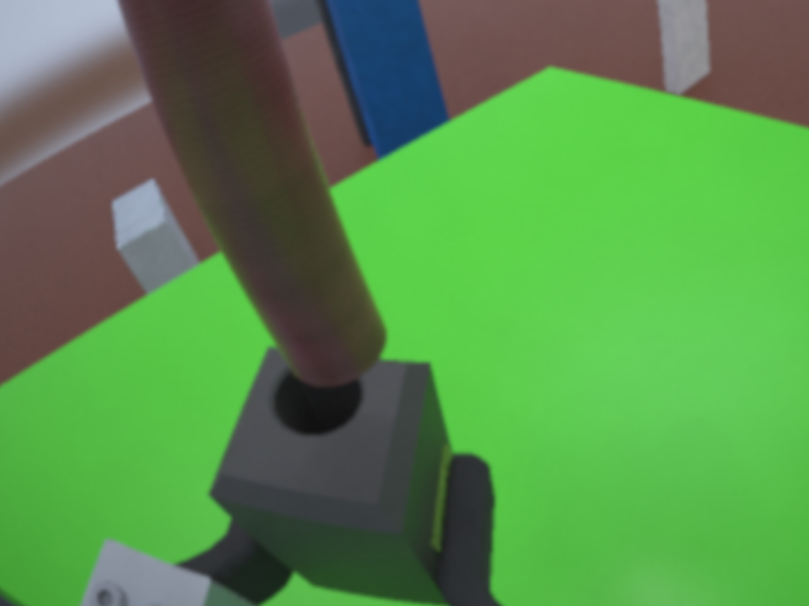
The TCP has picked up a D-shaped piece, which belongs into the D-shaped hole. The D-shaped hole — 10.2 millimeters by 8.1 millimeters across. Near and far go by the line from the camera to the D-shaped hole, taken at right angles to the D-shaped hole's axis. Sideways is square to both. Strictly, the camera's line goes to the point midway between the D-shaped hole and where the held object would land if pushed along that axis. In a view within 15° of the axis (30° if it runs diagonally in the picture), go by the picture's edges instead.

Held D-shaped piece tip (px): (336, 343)
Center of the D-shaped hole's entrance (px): (316, 394)
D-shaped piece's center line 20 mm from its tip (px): (245, 150)
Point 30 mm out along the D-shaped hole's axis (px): (220, 156)
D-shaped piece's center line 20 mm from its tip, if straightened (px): (273, 147)
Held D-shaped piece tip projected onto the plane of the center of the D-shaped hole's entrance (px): (365, 414)
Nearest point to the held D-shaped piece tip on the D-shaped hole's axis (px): (282, 322)

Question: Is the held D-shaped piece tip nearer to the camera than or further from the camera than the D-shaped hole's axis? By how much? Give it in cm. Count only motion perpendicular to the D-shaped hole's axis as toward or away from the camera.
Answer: 0.50 cm nearer

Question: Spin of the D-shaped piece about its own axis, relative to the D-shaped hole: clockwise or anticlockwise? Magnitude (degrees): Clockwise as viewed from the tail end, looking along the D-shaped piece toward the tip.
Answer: 0.0 deg

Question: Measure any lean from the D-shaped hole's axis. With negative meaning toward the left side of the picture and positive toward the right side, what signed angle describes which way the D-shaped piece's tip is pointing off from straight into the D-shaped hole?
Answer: +5.6°

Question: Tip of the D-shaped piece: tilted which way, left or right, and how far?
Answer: 5.6° to the right
